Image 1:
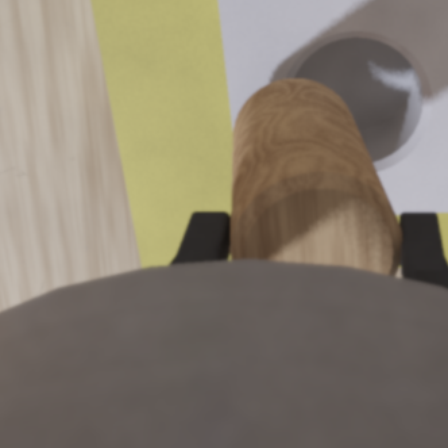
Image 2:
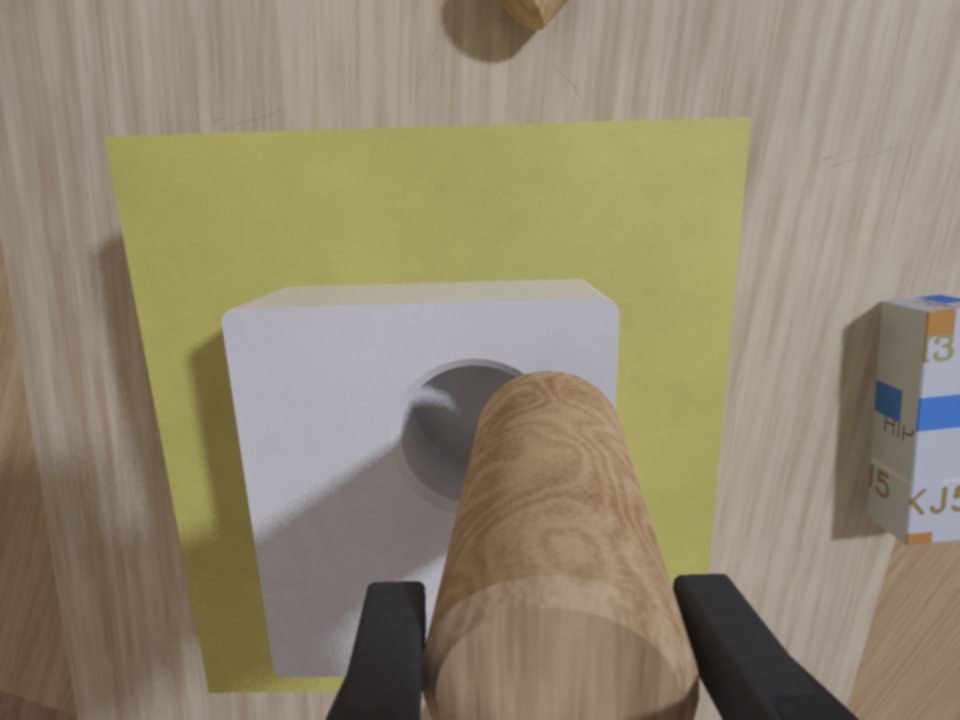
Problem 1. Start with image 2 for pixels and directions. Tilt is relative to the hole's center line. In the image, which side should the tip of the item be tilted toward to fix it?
Left
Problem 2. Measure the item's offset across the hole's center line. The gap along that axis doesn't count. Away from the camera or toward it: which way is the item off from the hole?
toward
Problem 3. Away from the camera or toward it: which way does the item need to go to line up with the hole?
away
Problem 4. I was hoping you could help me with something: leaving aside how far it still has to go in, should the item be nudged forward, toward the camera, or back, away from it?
back
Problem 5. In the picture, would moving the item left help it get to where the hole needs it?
Yes
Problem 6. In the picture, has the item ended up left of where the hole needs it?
No
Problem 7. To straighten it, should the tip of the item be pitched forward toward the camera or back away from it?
The tip should be pitched back away from the camera.
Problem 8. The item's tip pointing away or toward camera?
toward
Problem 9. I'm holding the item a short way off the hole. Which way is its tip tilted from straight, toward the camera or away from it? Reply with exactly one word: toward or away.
toward
